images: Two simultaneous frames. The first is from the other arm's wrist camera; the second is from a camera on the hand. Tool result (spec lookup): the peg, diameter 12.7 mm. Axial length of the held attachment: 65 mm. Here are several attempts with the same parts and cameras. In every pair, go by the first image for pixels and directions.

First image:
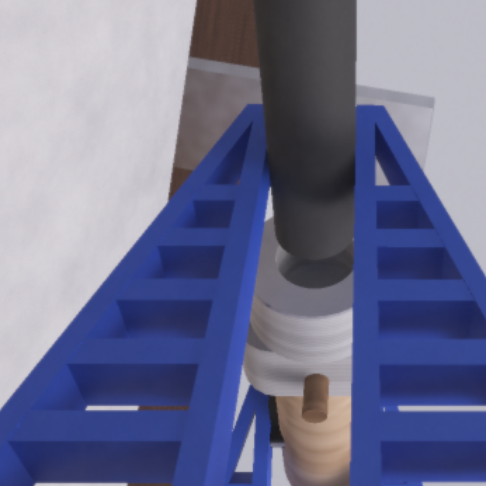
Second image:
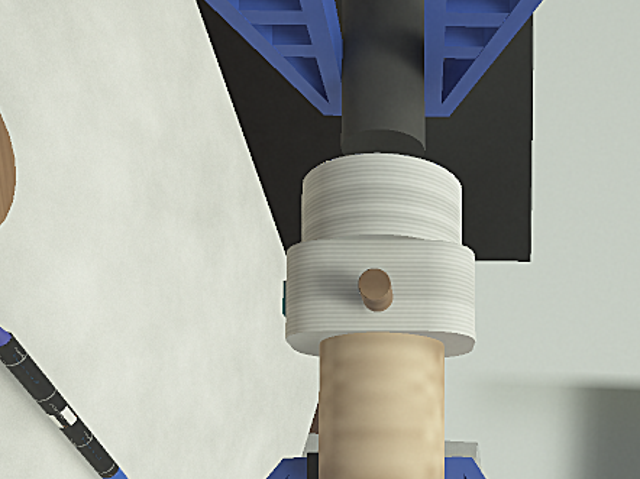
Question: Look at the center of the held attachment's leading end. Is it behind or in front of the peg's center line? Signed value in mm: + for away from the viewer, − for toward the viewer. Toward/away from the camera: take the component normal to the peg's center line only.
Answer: 0
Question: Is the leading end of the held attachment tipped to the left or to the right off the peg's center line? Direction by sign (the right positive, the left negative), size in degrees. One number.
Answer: 0
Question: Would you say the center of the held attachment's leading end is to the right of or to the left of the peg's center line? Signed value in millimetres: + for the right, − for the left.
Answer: 0
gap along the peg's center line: 6 mm

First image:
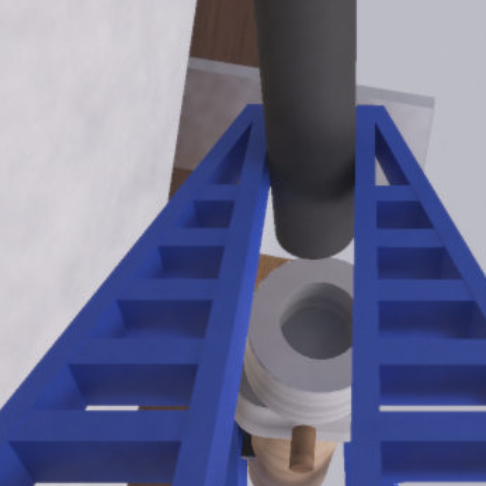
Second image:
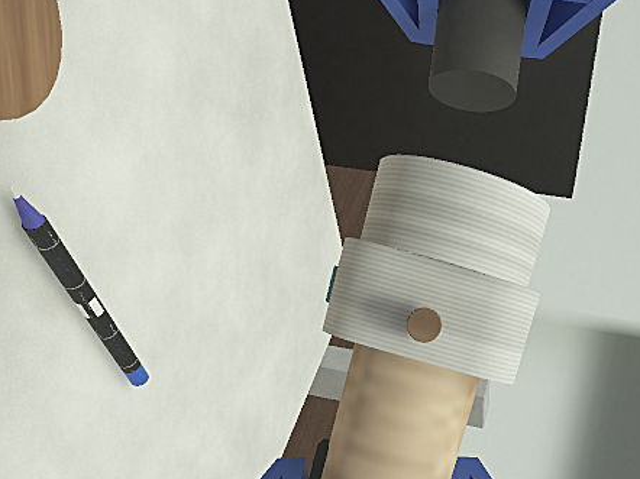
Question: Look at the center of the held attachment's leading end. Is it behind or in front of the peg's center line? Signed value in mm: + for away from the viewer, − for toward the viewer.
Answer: -6
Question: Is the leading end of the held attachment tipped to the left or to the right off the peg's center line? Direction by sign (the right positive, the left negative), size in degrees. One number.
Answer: 8
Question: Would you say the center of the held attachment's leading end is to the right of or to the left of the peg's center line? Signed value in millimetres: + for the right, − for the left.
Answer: 0
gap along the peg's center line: 15 mm

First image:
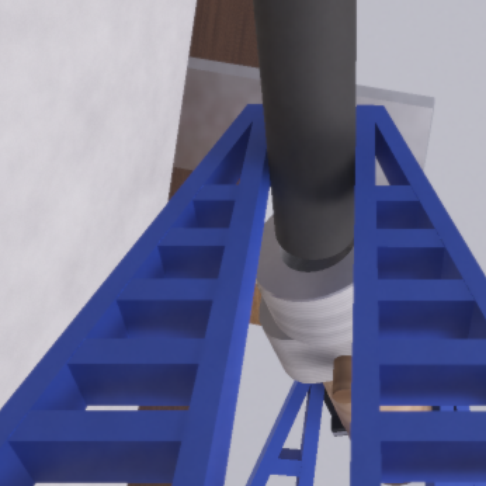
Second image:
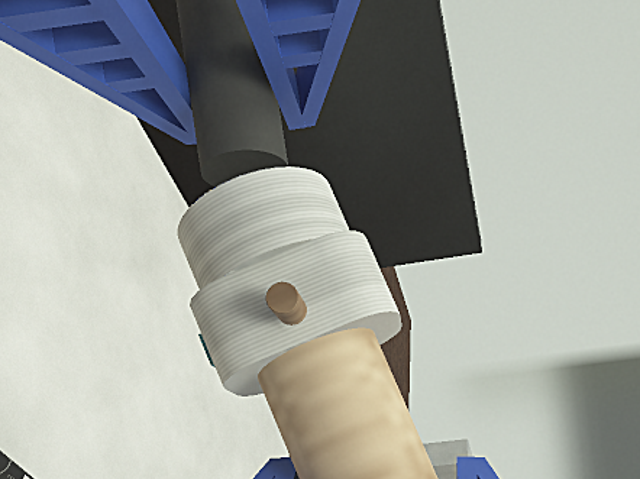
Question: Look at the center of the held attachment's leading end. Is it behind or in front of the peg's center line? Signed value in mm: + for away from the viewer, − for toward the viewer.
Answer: 3
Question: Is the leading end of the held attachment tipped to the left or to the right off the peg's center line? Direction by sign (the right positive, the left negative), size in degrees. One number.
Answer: -14
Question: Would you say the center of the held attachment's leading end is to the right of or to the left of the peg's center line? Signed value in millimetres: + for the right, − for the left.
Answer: 0
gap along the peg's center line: 5 mm

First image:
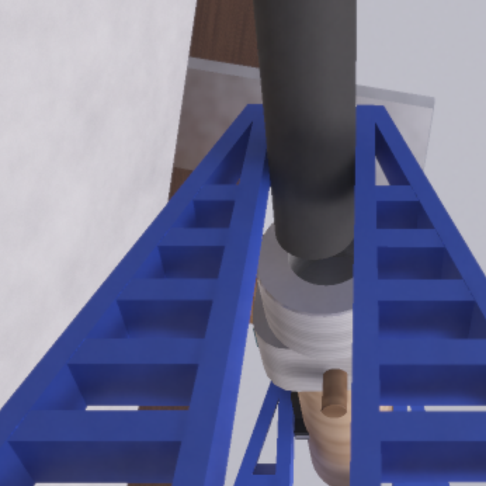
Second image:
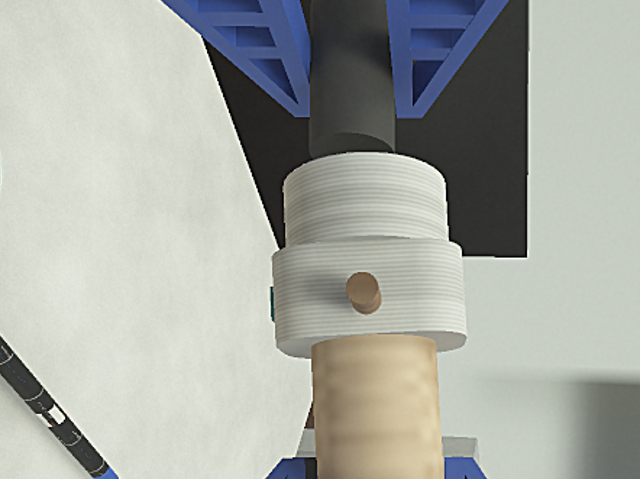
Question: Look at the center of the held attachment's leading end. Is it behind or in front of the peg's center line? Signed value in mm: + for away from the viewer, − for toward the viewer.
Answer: 0
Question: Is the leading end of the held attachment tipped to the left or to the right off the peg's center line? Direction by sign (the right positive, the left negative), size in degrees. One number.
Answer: -3
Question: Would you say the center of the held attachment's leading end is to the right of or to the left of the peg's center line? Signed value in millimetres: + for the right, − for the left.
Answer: 2
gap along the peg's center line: 5 mm
